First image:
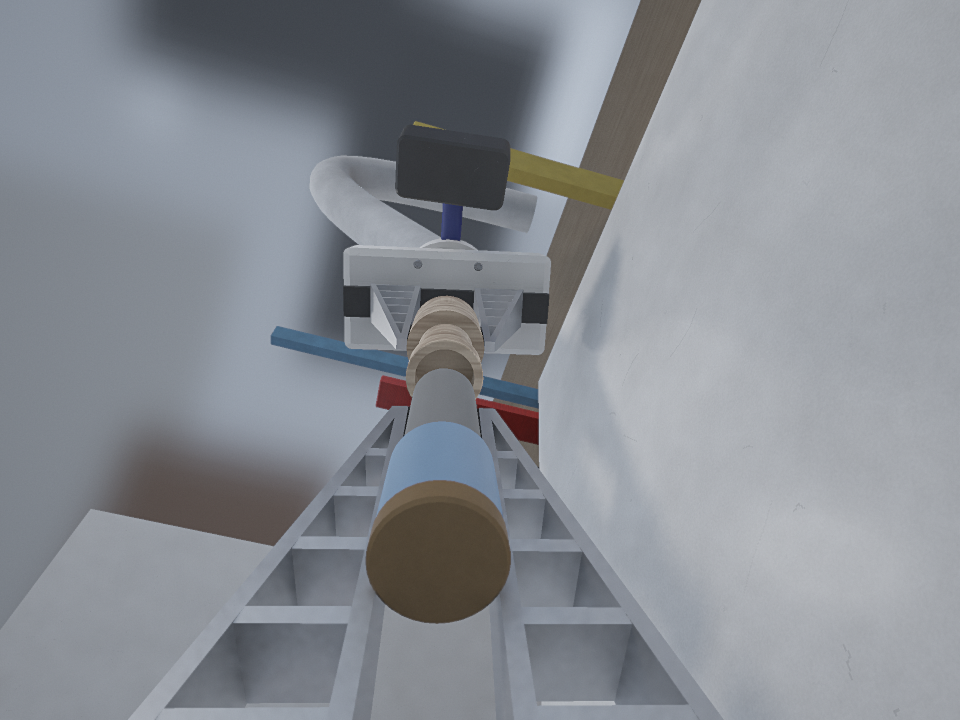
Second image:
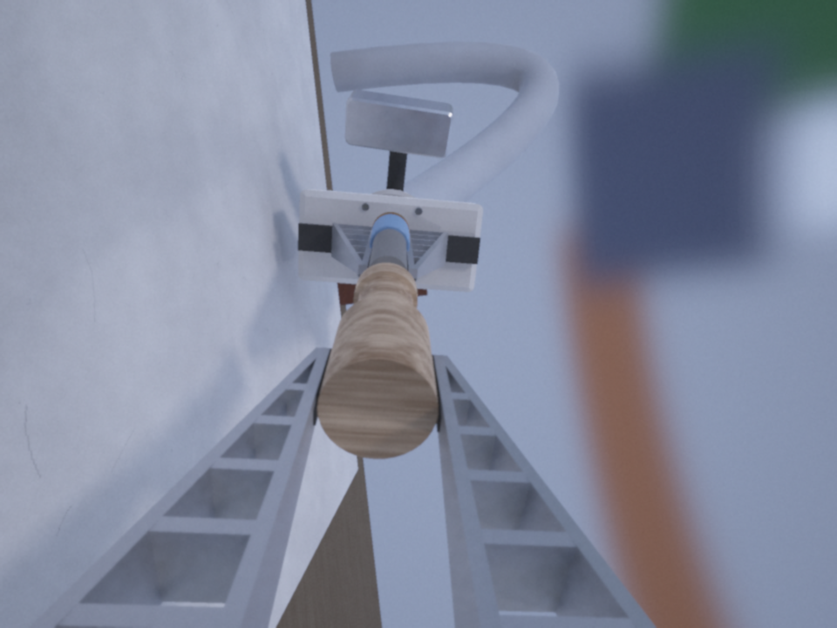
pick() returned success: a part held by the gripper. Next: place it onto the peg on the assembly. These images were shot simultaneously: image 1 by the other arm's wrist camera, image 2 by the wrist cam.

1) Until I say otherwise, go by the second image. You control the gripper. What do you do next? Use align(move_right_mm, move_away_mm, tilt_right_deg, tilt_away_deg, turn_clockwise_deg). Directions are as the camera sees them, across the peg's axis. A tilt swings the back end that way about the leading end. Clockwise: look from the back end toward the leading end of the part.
align(0.0, 0.0, 0, 0, 0)
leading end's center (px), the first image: (444, 378)
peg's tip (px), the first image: (444, 398)
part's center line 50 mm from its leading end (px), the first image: (445, 342)
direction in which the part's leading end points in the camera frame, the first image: [0.05, 0.25, -0.97]
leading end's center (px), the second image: (386, 291)
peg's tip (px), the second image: (387, 274)
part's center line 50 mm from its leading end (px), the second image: (382, 355)
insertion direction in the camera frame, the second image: [-0.03, -0.41, 0.91]
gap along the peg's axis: 19.2 mm
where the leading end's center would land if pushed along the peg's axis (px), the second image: (387, 274)
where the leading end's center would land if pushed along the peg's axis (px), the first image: (444, 398)
